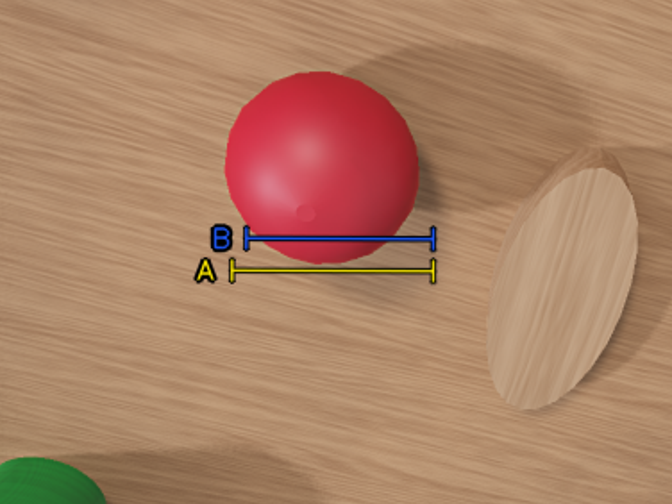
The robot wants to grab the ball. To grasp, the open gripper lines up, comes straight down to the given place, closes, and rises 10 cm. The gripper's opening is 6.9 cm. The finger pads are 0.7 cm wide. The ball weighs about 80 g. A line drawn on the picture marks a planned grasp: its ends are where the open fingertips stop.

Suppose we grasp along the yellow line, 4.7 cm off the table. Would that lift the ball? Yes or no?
No
